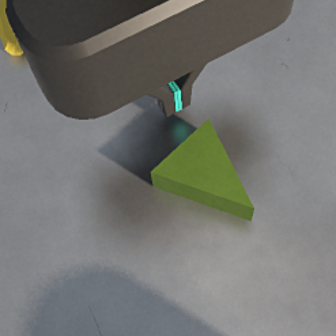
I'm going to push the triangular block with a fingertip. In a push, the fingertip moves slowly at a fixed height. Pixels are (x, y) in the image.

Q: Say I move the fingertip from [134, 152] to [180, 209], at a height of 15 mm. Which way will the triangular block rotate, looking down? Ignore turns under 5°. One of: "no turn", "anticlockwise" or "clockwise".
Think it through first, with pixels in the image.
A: In the image, it goes mostly down.
The center of mass is at [204, 172].
The push's line passes left of the center of mass.
Pushing down, left of the center of mass, turns it counterclockwise.
Answer: anticlockwise
